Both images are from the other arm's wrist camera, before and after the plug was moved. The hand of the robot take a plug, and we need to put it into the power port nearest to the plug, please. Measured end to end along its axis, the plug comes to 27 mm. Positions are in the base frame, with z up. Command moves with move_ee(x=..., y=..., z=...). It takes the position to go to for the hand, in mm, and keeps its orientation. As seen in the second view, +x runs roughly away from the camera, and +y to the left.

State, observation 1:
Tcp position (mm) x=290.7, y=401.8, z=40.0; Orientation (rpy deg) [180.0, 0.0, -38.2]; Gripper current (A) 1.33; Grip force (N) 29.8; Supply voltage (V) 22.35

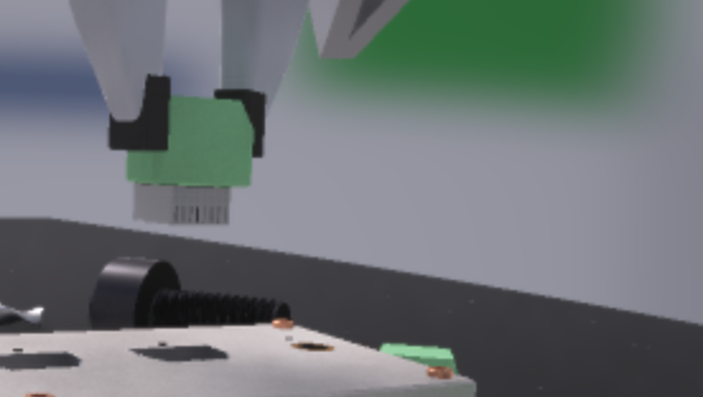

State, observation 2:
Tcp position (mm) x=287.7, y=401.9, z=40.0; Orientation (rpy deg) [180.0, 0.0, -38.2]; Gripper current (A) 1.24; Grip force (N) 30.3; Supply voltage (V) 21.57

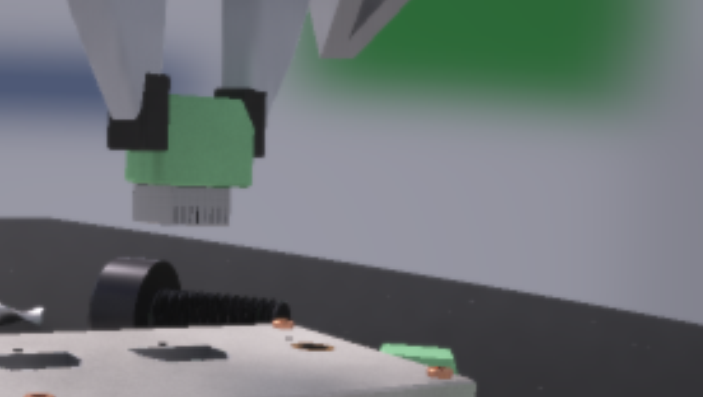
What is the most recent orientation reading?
[180.0, 0.0, -38.2]
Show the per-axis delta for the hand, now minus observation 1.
x=-3.0, y=0.1, z=0.0
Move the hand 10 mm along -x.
move_ee(x=277.7, y=401.9, z=40.0)
